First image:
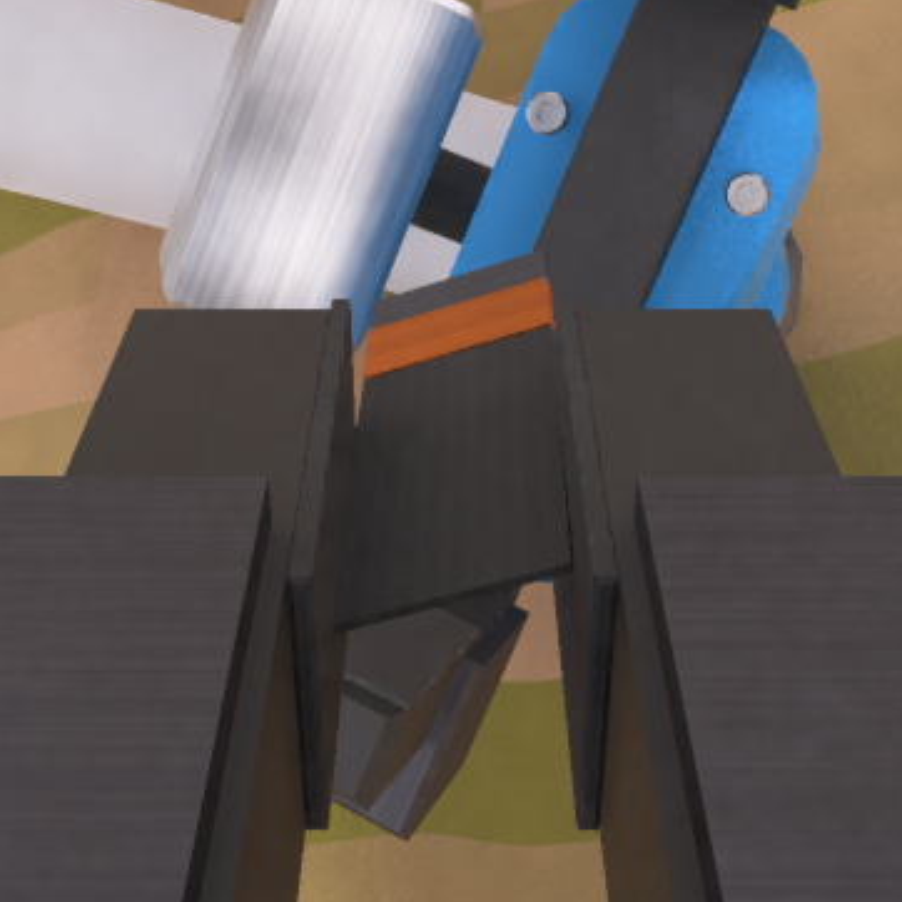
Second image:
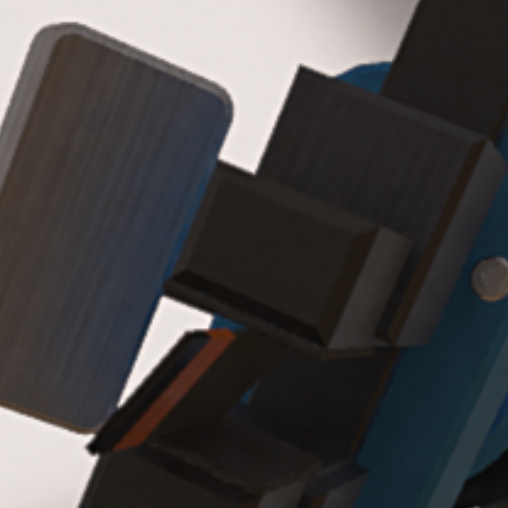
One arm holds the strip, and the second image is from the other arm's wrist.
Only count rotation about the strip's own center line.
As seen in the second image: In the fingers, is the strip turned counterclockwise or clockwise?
clockwise
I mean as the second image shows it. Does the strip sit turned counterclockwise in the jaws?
no
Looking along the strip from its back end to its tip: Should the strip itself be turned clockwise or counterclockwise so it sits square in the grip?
clockwise
